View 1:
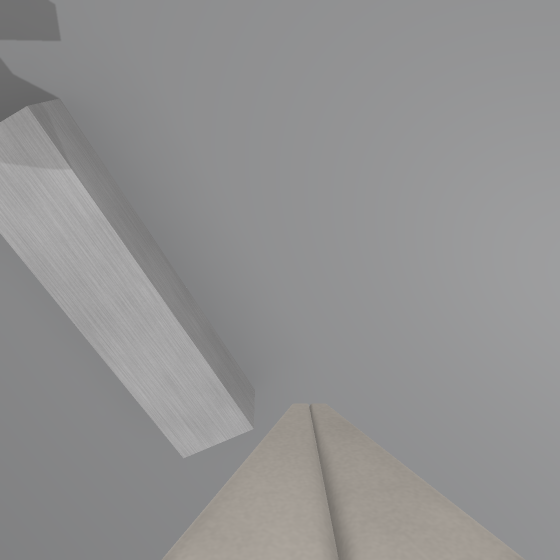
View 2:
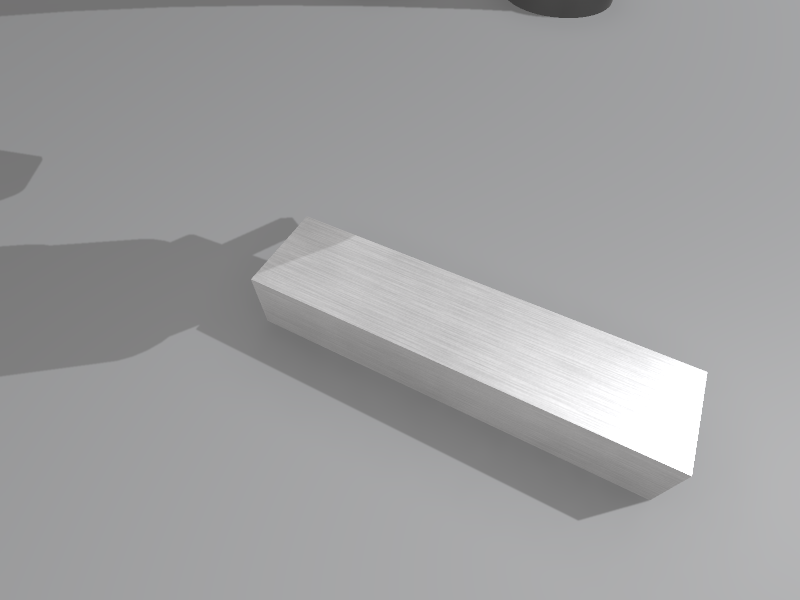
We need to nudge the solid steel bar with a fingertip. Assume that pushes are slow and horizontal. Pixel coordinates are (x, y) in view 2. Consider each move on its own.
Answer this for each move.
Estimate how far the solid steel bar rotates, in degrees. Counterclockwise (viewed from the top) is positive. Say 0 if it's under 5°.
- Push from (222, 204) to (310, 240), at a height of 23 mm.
0
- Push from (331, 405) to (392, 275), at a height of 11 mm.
-32
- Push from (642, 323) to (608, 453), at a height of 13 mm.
-26
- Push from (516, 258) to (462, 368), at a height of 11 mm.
-26
